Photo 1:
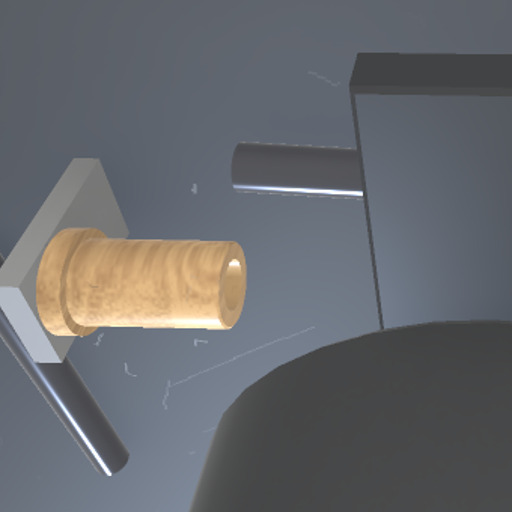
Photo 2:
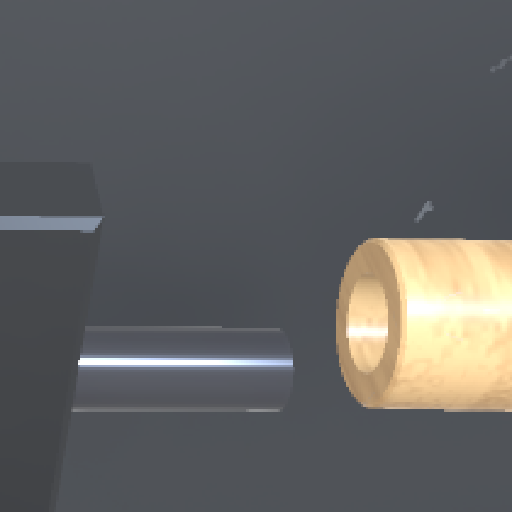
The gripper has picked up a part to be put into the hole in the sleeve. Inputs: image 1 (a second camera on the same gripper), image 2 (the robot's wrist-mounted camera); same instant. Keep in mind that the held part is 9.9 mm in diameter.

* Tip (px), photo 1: (240, 166)
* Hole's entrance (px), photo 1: (233, 284)
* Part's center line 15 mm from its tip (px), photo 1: (315, 171)
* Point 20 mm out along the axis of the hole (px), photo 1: (334, 287)
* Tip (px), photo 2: (277, 369)
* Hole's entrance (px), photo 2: (366, 323)
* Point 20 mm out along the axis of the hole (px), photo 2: (167, 319)
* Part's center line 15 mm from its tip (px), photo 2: (151, 368)
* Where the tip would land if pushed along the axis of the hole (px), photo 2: (289, 369)
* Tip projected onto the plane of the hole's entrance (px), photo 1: (233, 166)
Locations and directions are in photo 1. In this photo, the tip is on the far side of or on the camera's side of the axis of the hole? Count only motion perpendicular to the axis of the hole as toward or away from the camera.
Camera's side
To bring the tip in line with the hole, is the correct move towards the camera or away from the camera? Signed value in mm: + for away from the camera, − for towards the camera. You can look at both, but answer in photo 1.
4
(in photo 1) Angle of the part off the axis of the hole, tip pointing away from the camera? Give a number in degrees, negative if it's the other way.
1
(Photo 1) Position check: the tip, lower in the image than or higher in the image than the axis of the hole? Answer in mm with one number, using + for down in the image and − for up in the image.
-23
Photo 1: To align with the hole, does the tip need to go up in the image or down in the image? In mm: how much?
Down, 23 mm
